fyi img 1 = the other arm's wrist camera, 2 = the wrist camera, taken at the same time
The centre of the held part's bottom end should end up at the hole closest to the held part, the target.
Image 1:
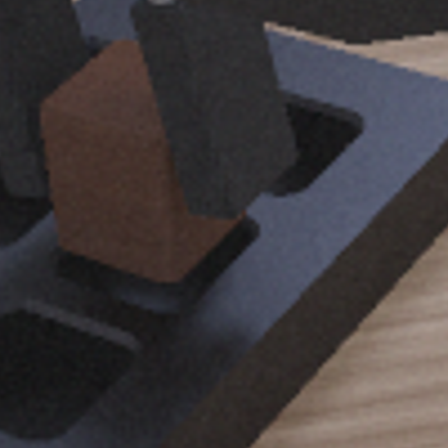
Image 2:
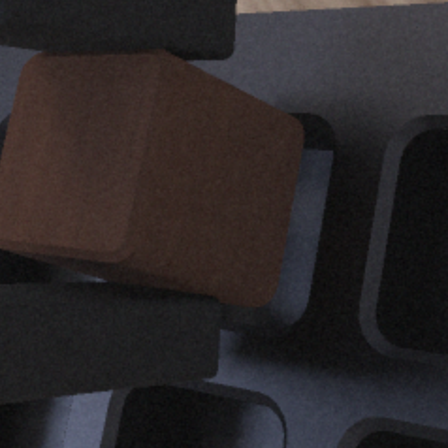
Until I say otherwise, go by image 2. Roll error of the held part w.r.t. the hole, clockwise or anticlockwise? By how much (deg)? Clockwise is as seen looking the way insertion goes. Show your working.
Across its leading end, its midline runs from (200, 292) to (233, 124)
Matched to the hole, that would run from (200, 292) to (233, 124)
So it's rolled about 0°
Answer: 0°
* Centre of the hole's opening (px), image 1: (153, 245)
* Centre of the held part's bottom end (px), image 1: (153, 230)
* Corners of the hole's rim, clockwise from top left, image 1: (44, 266), (133, 184), (261, 225), (175, 312)
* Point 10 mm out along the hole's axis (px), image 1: (147, 190)
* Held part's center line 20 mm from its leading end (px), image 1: (140, 115)
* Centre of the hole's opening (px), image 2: (230, 218)
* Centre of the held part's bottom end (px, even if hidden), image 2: (217, 207)
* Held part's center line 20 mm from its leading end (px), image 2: (100, 160)
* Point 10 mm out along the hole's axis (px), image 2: (176, 196)
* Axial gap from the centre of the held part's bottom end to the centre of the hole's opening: 3.2 mm
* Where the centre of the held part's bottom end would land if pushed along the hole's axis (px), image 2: (233, 213)
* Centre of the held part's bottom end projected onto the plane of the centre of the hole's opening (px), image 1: (155, 248)
